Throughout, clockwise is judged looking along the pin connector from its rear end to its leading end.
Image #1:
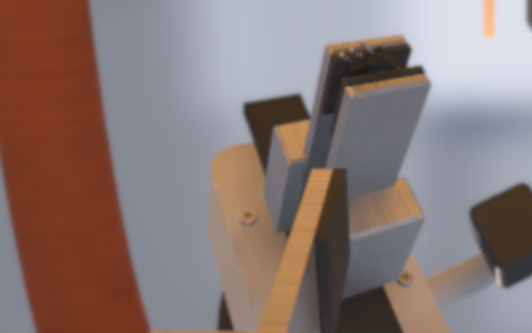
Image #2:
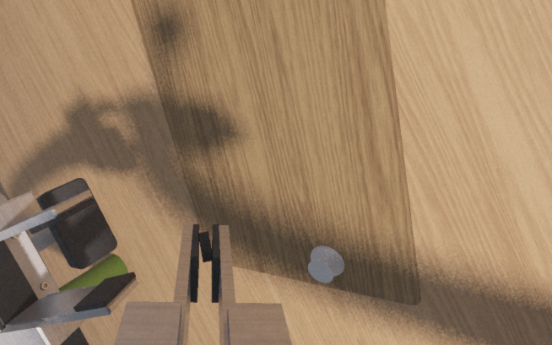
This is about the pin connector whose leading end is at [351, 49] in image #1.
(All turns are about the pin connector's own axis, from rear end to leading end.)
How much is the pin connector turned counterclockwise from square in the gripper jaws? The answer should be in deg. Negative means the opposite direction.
12
